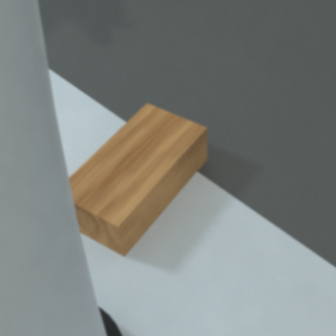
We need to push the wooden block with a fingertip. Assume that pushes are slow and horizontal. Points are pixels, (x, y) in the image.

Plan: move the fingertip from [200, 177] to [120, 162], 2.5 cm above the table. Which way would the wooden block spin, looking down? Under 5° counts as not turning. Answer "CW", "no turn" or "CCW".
CCW
